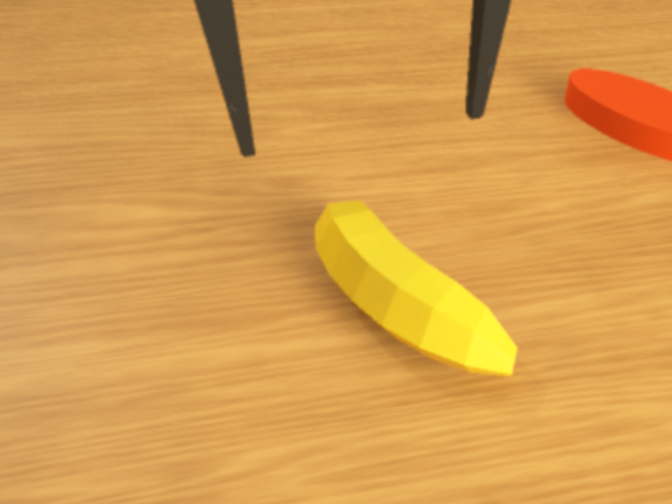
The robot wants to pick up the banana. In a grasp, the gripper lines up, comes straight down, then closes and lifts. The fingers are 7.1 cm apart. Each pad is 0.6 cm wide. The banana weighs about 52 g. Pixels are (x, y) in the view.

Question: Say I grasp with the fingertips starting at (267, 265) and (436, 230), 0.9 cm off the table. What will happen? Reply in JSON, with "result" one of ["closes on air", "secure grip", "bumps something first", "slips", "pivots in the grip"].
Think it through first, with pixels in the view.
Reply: Way in: clear.
The fingers overlap it by 1.8 cm from their tips.
Width at the pads: 3.0 cm
Once gripped, the pads press on it about 5° from head-on.
Weight: about 52 g
Center of mass: (394, 280), 2.8 cm horizontally from the middle of where it's gripped
The pads can hold that.
Answer: {"result": "secure grip"}
